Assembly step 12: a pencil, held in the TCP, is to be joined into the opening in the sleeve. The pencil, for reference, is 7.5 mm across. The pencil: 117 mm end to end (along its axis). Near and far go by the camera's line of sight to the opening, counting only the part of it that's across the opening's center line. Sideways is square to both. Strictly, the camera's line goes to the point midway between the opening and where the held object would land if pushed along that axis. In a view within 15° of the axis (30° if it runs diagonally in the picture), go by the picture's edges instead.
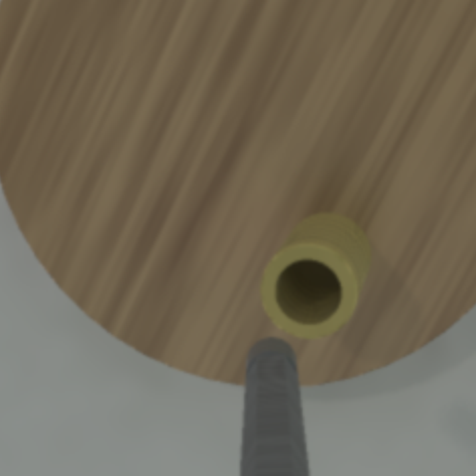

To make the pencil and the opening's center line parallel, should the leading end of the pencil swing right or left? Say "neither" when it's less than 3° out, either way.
right
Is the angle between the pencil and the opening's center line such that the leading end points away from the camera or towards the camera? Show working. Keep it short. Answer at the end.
If it were straight, the pencil would be seen about 20° from end-on
It's seen about 12° from end-on
Its tail end leans 20 - 12 = 8° towards the camera, so its leading end points away from the camera
Answer: away
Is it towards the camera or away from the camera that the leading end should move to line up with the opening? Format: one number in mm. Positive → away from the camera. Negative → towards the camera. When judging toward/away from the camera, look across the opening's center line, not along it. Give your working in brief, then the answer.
Leading end at x=271, y=360, opening at x=308, y=292
Gap along the axis ≈ 27.0 mm
Pushed straight in, it lands at x=296, y=313
Its miss has a component of 24.3 px away from the camera
Scale that way ≈ 5.63 px/mm
Offset = 24.3 / 5.63 = 4.3 mm
Answer: -4.3
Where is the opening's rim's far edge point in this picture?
x=293, y=320
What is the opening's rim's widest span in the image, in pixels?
68 px
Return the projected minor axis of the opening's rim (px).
65 px
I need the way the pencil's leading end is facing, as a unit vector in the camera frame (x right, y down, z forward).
[-0.04, -0.16, 0.99]
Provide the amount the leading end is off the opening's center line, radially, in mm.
4.3 mm
